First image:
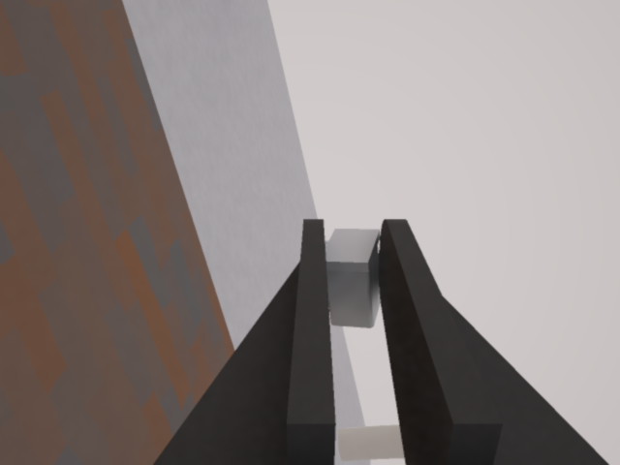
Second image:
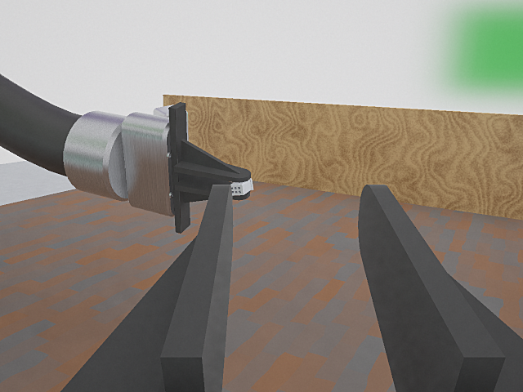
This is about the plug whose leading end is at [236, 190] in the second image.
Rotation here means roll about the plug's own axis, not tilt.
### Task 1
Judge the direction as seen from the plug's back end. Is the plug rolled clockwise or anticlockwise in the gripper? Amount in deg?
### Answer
Clockwise, 16 degrees
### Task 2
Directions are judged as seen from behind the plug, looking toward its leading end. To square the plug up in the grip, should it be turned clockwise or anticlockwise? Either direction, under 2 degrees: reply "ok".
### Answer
Anticlockwise
